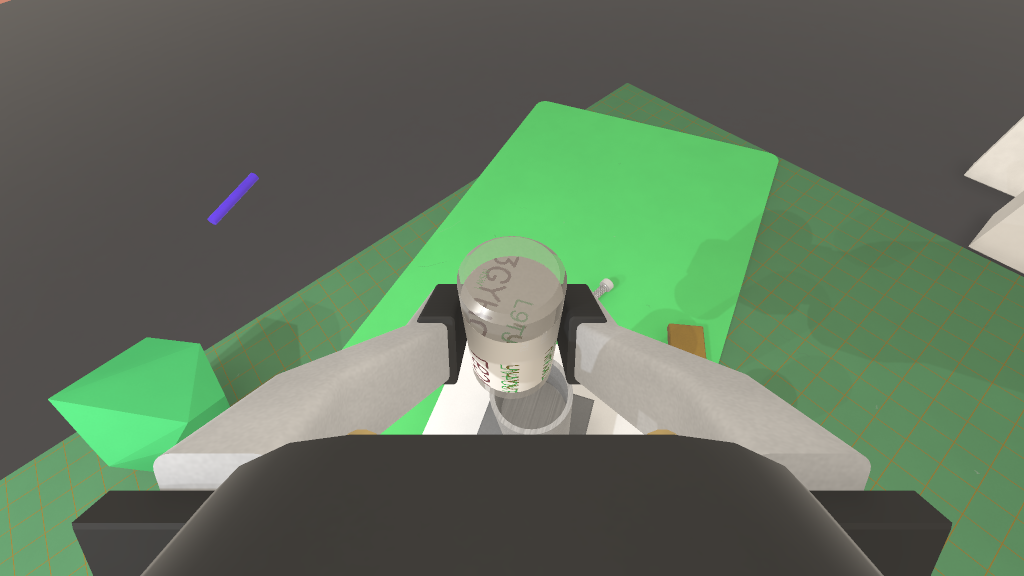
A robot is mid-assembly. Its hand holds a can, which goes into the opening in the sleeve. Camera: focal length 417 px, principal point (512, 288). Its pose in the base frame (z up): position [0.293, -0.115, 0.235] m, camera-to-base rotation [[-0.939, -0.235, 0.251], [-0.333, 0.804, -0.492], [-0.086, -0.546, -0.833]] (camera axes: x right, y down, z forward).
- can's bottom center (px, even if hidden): (512, 362)
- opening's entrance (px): (530, 391)
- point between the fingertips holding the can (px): (512, 312)
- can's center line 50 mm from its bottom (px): (512, 281)
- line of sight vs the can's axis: 24°
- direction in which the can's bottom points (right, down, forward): [0.00, 0.57, 0.82]
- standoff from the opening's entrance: 25 mm
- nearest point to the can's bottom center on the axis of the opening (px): (527, 367)
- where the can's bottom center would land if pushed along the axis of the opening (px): (517, 387)

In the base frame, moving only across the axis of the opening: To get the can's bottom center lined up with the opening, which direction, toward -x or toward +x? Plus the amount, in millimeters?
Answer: -x, 6 mm

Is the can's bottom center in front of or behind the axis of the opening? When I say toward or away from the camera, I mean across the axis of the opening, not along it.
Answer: behind

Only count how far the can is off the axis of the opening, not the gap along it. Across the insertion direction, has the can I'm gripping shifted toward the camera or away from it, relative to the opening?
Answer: It has shifted away from the camera.

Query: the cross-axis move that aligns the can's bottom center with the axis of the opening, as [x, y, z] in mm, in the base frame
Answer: [-5.8, 0.0, 0.0]

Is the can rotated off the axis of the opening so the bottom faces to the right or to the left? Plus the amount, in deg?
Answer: left, 5°

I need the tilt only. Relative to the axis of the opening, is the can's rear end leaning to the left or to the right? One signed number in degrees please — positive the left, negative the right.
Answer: -5

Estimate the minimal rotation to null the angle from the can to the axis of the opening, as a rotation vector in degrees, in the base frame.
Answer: [-3, 4, 0]

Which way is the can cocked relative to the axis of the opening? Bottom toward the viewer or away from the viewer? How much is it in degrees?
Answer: 0°
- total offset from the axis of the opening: 6 mm
